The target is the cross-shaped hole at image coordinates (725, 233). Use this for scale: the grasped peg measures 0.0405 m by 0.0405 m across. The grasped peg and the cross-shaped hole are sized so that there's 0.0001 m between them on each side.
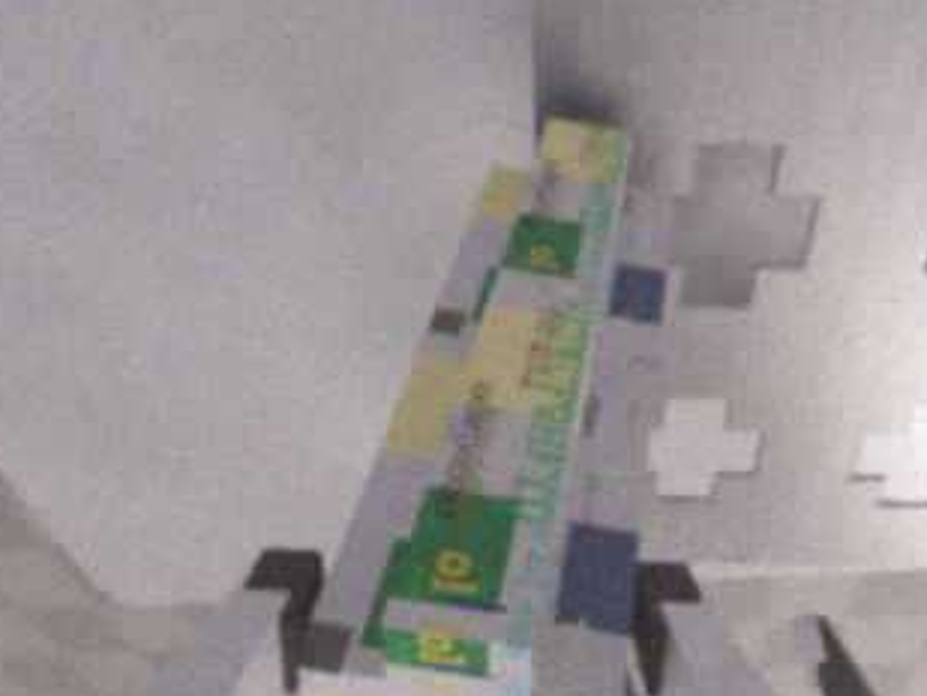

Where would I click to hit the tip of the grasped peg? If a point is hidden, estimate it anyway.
(579, 217)
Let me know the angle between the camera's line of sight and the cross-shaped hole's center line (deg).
29.9°
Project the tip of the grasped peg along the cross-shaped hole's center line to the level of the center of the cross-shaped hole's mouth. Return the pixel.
(580, 198)
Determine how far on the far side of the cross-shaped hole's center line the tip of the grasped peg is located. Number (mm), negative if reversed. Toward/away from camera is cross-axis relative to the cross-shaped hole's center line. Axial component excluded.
-13.6
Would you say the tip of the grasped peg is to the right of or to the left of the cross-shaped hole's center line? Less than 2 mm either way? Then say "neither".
left
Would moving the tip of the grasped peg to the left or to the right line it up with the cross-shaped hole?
right
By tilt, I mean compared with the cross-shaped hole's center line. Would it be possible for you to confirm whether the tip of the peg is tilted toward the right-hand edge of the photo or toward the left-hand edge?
It is tilted toward the right-hand edge.
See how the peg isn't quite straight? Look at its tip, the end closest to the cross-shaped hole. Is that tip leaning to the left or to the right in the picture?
Right
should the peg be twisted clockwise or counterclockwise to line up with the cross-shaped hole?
counterclockwise
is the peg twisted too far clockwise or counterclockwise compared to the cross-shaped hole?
clockwise
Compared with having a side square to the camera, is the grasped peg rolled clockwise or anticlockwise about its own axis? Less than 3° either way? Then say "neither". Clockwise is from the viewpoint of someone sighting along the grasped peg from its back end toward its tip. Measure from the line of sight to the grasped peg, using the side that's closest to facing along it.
anticlockwise
